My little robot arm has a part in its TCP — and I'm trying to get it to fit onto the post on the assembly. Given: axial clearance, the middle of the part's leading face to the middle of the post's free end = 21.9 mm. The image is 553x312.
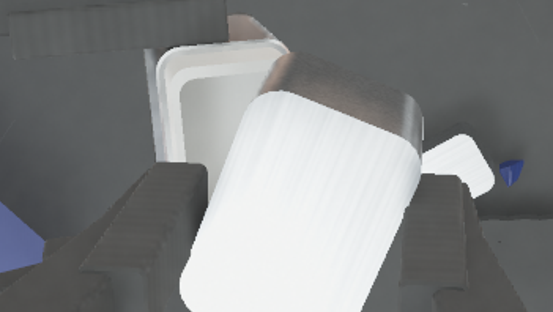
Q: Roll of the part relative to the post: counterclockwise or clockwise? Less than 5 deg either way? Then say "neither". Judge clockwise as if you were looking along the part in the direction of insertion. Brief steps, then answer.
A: Across its leading end, its midline runs from (239, 145) to (388, 204)
Matched to the post, that would run from (234, 176) to (394, 173)
So it's rolled about 25° clockwise
=> clockwise

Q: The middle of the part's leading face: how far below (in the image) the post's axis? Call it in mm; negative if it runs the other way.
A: -1.4

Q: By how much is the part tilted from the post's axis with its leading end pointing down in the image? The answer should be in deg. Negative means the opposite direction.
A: -3

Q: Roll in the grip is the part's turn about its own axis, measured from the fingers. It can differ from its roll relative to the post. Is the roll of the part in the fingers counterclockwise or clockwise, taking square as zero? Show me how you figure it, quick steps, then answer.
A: Across its leading end, its midline runs from (239, 145) to (388, 204)
Square in the fingers, that would run from (234, 171) to (394, 178)
So it's rolled about 21° clockwise
=> clockwise

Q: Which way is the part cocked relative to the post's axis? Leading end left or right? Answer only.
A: right

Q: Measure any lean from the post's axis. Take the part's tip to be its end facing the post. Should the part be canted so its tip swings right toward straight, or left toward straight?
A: Left

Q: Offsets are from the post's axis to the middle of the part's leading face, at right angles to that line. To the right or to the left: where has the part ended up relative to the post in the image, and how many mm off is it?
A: To the right, 10.7 mm

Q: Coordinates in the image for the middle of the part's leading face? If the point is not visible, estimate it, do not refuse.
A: (314, 175)

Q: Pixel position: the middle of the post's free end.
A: (241, 156)

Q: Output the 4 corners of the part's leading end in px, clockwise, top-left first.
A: (279, 40), (433, 103), (346, 299), (200, 243)

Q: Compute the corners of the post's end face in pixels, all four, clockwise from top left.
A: (168, 69), (296, 56), (308, 235), (187, 253)

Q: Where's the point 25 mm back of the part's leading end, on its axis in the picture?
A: (298, 227)

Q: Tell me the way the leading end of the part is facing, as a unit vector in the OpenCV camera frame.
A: [0.02, -0.32, 0.95]

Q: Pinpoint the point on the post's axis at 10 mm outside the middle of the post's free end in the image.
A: (249, 169)

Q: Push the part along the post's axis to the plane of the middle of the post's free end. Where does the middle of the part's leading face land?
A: (291, 145)
